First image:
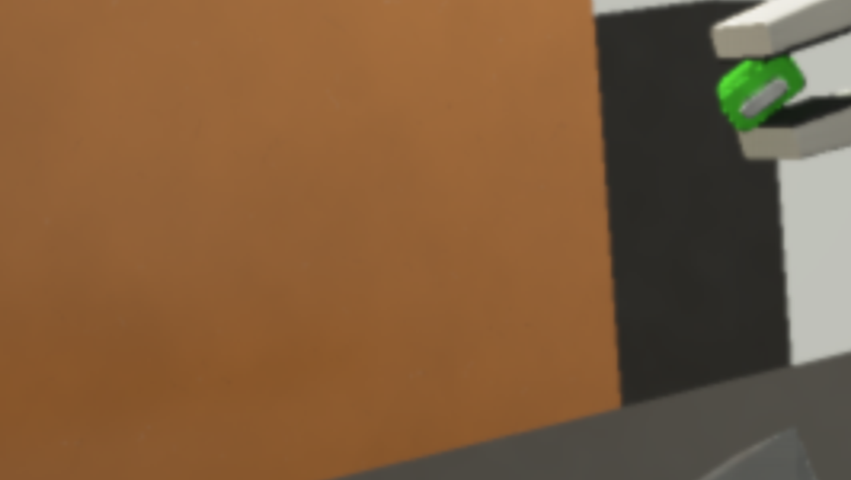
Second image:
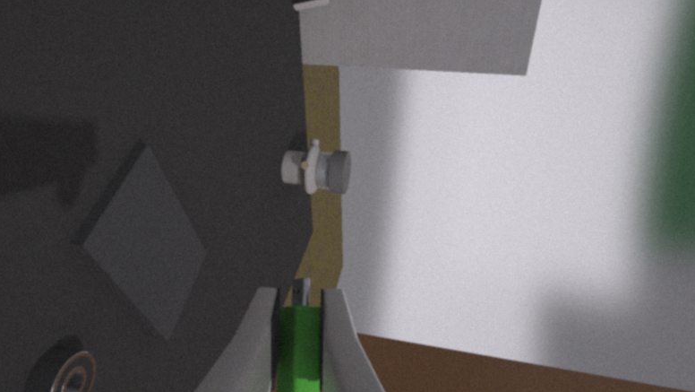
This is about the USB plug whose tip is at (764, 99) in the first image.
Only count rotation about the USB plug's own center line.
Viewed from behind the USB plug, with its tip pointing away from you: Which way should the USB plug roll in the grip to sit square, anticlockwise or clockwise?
Anticlockwise
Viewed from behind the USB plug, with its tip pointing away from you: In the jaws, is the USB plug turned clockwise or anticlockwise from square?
Clockwise
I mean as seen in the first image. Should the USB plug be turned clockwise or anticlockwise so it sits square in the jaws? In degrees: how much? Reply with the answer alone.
Clockwise, 22.8°
